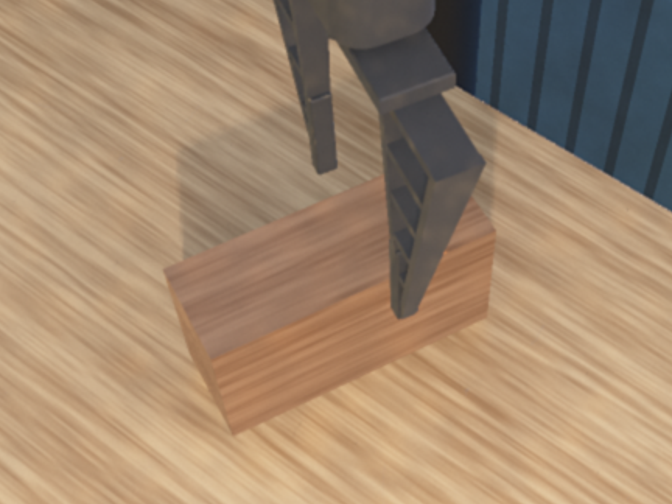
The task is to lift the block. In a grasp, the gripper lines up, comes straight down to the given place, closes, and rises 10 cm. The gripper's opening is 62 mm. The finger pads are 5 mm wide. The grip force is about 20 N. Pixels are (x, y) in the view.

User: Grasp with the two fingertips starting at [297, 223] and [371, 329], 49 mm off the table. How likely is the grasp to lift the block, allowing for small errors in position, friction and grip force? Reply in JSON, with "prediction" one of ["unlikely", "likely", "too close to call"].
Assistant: {"prediction": "likely"}
